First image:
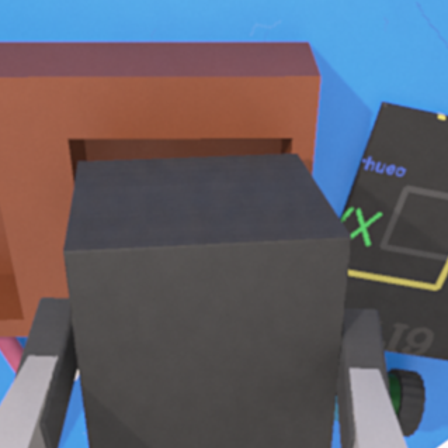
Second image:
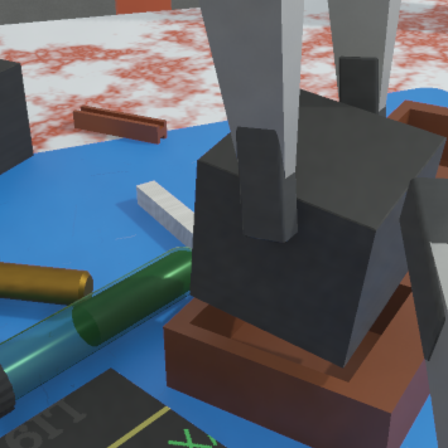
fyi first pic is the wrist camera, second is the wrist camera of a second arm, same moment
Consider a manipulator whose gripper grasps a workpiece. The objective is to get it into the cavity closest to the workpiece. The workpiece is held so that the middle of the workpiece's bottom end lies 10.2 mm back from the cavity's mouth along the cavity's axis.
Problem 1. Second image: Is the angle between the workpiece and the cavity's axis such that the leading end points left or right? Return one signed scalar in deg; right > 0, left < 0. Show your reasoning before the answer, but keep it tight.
Leading end at [302, 282]
30 mm back along its center line: [315, 205]
If it were straight, that would be at [306, 196]
The difference has a component of 9.6 px right
At about 3.52 px/mm, that's 9.6 / 3.52 = 2.7 mm
Its back end leans asin(2.7 / 30) = 5° that way, so its leading end points left
Answer: -5
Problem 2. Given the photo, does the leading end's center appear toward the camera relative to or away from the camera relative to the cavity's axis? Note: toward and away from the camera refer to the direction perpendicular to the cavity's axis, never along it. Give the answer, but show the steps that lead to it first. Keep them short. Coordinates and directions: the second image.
The second image: leading end at [302, 282], cavity at [304, 305]
The first image: leading end at [192, 257], cavity at [184, 236]
Let g be the gap along the axis, d the offset away from the second image's camera, and s the offset to the right in the second image
s ≈ -0.9 mm
In the second image it looks 7.0 mm out along the axis: 0.81 g + 0.59 d = 7.0
In the first image it looks 2.2 mm across the axis (right is positive): -0.89 d - 0.46 s = 2.2
Solving: g = 10.1 mm, d = -2.0 mm
Answer: Toward
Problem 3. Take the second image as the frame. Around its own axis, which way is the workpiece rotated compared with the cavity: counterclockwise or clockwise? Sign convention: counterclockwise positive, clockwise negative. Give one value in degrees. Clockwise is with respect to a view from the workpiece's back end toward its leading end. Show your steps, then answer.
Across its leading end, its midline runs from [232, 251] to [378, 315]
Matched to the cavity, that would run from [232, 251] to [378, 315]
So it's rolled about 0°
Answer: 0
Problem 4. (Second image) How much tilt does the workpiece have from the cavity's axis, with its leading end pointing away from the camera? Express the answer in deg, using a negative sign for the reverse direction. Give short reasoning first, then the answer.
Leading end at [302, 282]
30 mm back along its center line: [315, 205]
If it were straight, that would be at [306, 196]
The difference has a component of 6.8 px toward the camera
At about 1.67 px/mm, that's 6.8 / 1.67 = 4.1 mm
Its back end leans asin(4.1 / 30) = 8° that way, so its leading end points away from the camera
Answer: 8
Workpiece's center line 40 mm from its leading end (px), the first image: [207, 340]
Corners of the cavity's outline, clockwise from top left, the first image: [67, 139], [292, 137], [280, 316], [92, 319]
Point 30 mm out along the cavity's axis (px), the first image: [182, 305]
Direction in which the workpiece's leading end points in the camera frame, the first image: [-0.12, -0.53, 0.84]
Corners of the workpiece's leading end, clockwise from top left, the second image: [269, 212], [409, 269], [343, 369], [189, 295]
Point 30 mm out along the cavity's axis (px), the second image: [308, 223]
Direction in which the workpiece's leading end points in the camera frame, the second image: [-0.04, 0.78, 0.63]
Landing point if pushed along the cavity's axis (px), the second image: [301, 308]
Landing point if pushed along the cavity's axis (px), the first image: [192, 236]
